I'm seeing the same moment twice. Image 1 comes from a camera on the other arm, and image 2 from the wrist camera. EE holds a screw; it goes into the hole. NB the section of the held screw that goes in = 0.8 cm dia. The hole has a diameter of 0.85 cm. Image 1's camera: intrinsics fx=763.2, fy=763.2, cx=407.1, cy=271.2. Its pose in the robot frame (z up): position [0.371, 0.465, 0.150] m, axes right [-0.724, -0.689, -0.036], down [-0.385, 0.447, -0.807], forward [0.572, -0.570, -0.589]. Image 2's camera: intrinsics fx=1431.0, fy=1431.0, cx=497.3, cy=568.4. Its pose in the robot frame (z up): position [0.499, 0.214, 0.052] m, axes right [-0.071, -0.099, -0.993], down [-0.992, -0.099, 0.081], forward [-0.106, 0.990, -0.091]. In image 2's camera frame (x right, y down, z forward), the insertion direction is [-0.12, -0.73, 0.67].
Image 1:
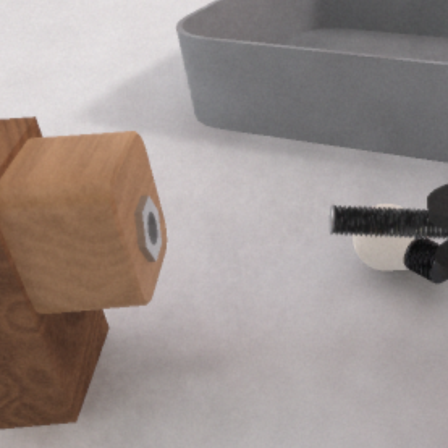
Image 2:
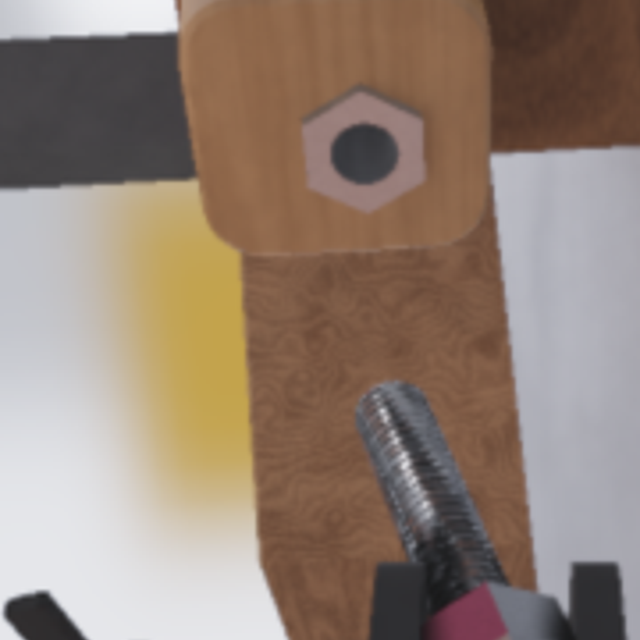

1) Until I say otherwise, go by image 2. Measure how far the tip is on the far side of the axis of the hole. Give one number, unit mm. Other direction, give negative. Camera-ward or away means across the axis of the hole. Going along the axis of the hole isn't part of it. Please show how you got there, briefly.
Image 2: tip at [390, 411], hole at [364, 154]
Image 1: tip at [330, 219], hole at [152, 228]
Let g be the gap along the axis, d the offset away from image 2's camera, and s the offset to the right in image 2
s ≈ -0.2 mm
In image 2 it looks 25.5 mm out along the axis: 0.51 g + 0.86 d = 25.5
In image 1 it looks 42.8 mm out along the axis: 0.97 g - 0.22 d + 0.15 s = 42.8
Solving: g = 44.8 mm, d = 3.1 mm
=> 3.1

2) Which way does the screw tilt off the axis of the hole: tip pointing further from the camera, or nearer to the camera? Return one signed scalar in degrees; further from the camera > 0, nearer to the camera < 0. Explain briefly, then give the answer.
If it were straight, the screw would be seen about 41° from end-on
It's seen about 39° from end-on
Its back end leans 41 - 39 = 2° nearer to the camera, so its tip points further from the camera
=> 2

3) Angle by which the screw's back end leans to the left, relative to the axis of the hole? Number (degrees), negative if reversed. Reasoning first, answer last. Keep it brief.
Tip at [390, 411]
30 mm back along its center line: [473, 608]
If it were straight, that would be at [414, 631]
The difference has a component of 61.0 px to the right
At about 11.28 px/mm, that's 61.0 / 11.28 = 5.4 mm
Its back end leans asin(5.4 / 30) = 10° that way, so its tip points to the left
=> -10
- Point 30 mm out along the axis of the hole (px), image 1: [271, 219]
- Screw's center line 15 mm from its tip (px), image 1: [389, 222]
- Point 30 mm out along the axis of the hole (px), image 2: [380, 301]
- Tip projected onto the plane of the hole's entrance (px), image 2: [365, 174]
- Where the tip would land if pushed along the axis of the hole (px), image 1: [150, 234]
